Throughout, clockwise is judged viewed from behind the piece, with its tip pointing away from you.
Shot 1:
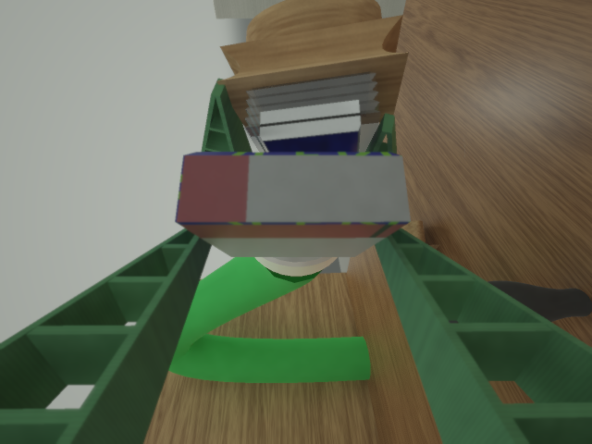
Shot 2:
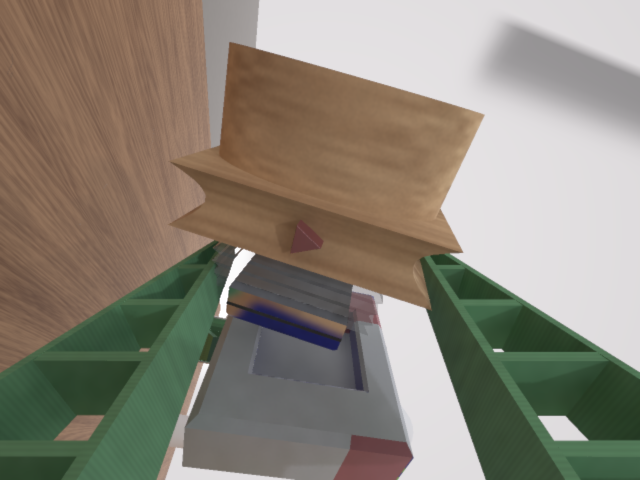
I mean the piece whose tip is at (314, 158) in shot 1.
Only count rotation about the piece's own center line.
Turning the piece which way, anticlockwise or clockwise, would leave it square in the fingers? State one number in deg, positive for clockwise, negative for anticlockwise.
-11
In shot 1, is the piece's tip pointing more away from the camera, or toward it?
Toward
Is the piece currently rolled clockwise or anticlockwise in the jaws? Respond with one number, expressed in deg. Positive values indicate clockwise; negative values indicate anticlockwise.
+11
